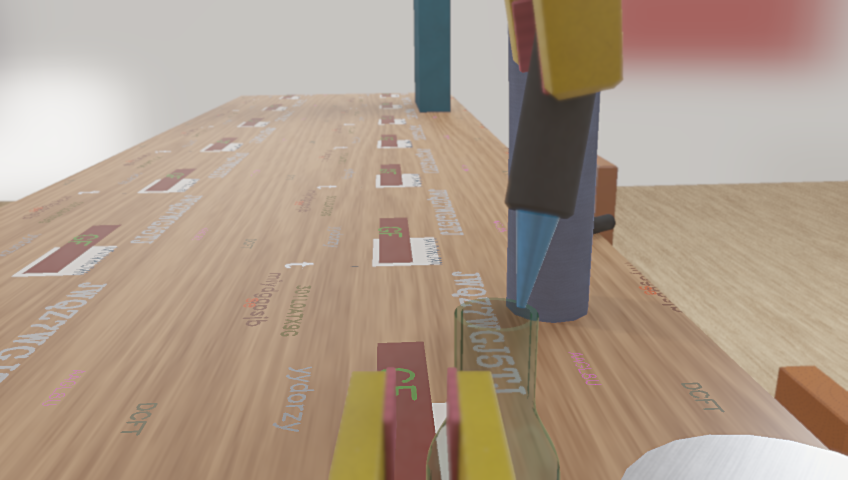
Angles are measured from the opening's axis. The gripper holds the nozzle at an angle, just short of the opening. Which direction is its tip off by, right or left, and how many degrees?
Left, 9 degrees
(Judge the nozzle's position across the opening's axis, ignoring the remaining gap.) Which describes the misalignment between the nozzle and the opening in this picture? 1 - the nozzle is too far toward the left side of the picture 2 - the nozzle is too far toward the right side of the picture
2
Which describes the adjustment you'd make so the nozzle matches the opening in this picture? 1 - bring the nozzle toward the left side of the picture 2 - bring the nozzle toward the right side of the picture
1
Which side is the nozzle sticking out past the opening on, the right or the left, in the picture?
right
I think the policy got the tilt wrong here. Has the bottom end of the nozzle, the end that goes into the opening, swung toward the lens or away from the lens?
toward
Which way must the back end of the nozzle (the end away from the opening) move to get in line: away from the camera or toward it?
Toward it
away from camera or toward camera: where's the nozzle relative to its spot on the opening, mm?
toward camera, 8 mm
